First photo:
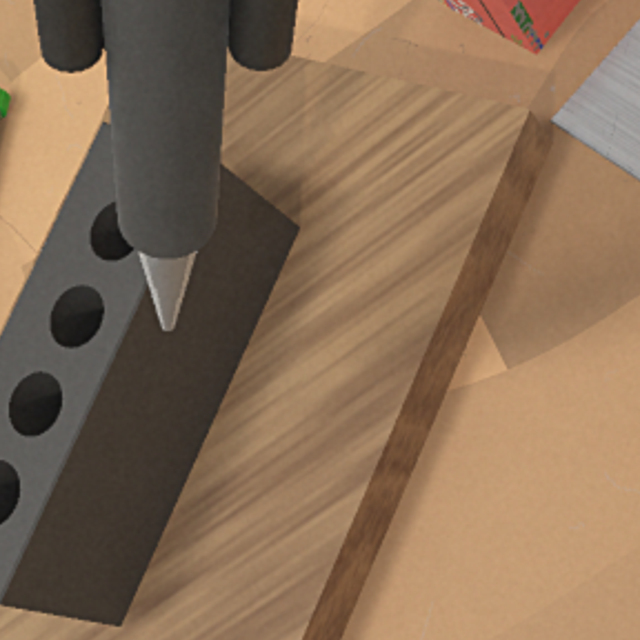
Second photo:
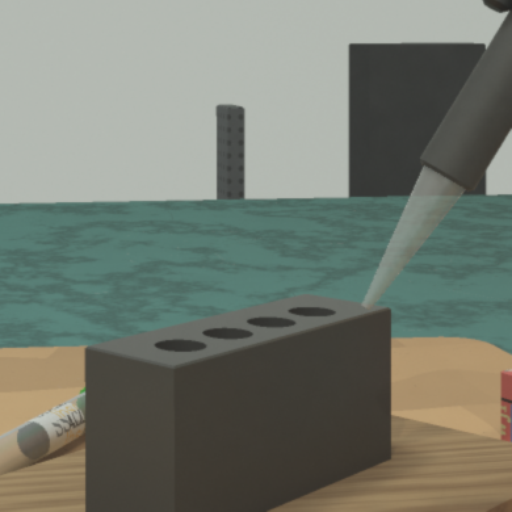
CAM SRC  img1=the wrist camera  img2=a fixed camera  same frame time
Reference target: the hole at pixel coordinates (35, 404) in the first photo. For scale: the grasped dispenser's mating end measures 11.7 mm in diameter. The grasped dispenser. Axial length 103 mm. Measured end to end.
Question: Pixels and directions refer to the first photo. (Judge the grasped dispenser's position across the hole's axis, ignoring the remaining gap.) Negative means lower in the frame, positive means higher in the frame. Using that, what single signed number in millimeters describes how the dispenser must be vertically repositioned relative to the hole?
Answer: -23.9 mm
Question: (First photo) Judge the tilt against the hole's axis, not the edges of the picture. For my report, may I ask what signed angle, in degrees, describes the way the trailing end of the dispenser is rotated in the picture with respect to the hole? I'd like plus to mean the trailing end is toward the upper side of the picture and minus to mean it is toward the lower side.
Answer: +19.5°
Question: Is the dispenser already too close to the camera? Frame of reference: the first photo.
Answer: Yes
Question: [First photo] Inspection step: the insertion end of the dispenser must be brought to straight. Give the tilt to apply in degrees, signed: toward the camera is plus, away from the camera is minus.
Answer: 24.3°
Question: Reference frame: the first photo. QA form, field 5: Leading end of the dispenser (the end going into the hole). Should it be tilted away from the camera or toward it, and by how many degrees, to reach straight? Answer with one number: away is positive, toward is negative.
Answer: -24.3°
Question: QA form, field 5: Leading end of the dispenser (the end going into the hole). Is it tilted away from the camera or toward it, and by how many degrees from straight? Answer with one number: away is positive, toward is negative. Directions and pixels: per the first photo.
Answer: 24.3°
